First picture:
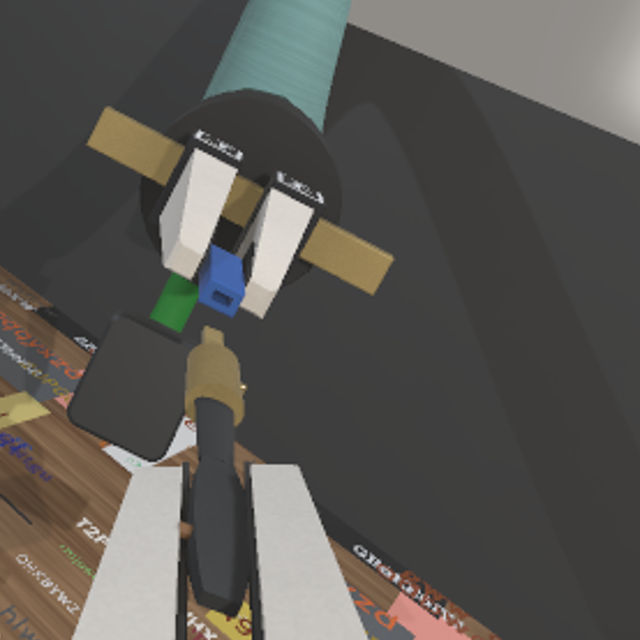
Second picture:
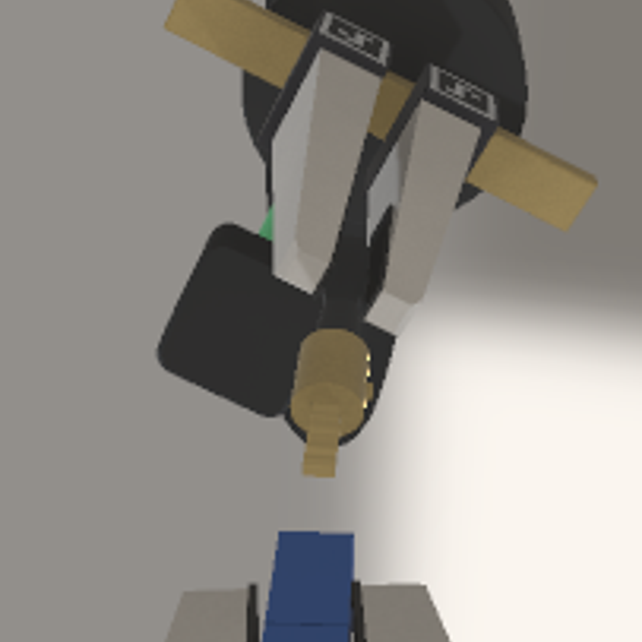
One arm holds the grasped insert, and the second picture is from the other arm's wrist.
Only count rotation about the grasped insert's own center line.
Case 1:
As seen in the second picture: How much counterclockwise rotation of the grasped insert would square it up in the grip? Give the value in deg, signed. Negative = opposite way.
-24
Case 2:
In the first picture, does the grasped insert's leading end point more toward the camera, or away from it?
Away
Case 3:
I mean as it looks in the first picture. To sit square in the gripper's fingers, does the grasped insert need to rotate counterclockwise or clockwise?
Counterclockwise
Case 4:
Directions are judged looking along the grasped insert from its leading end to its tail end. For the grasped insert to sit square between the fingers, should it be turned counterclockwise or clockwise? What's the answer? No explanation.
Clockwise
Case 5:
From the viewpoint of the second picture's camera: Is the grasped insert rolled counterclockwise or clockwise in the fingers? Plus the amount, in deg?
24° counterclockwise
